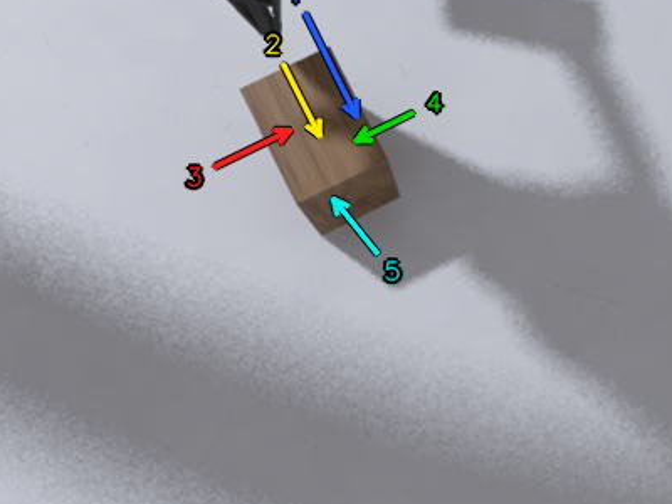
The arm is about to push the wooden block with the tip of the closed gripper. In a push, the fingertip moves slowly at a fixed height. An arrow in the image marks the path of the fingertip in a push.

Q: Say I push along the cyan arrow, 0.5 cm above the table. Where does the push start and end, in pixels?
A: From [376, 253] to [333, 199]

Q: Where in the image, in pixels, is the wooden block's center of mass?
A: [325, 146]

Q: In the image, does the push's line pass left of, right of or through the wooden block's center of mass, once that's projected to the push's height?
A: Left of it

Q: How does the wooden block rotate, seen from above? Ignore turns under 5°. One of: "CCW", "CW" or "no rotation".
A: CW
